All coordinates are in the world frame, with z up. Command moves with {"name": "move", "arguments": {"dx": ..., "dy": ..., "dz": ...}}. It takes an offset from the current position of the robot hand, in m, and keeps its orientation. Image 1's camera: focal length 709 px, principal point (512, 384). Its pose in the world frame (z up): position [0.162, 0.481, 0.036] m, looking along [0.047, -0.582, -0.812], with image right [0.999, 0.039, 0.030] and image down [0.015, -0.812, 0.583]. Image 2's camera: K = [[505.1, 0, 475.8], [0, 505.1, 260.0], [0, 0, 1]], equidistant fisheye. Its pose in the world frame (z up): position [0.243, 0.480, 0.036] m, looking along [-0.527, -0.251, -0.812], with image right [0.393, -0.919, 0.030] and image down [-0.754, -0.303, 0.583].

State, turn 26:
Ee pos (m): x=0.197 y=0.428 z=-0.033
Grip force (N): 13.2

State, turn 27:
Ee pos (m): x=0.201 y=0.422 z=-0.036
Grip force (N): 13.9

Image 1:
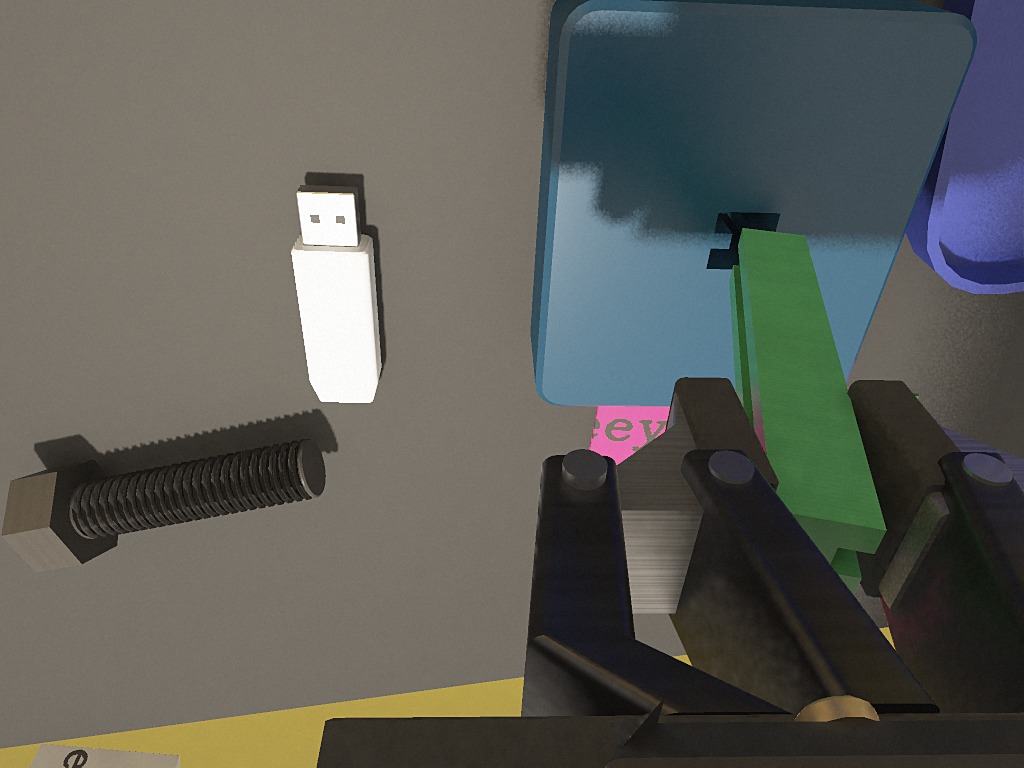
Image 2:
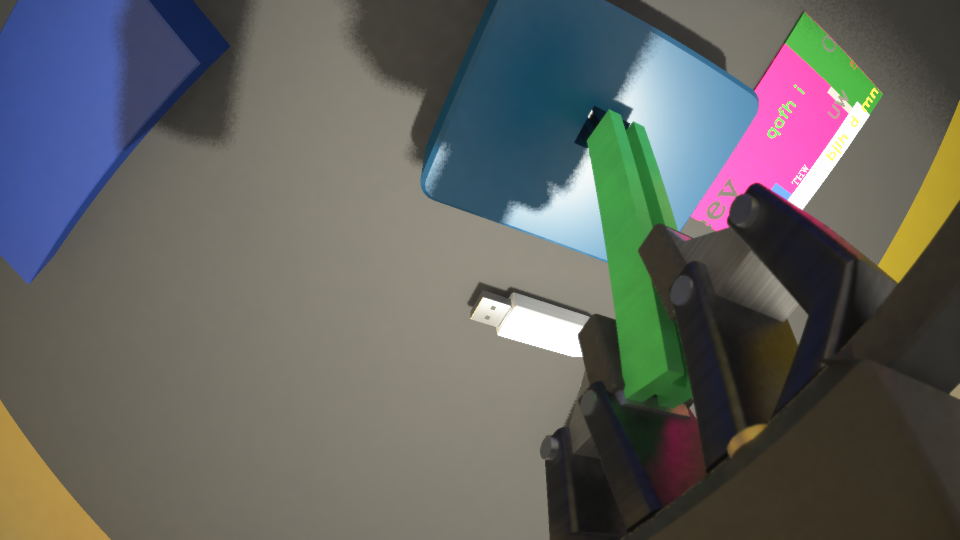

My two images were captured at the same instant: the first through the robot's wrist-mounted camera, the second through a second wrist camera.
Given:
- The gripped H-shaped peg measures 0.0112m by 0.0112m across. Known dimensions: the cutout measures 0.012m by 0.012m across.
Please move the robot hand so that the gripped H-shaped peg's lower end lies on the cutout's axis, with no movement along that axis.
{"name": "move", "arguments": {"dx": -0.003, "dy": 0.001, "dz": 0.000}}

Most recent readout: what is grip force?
13.9 N
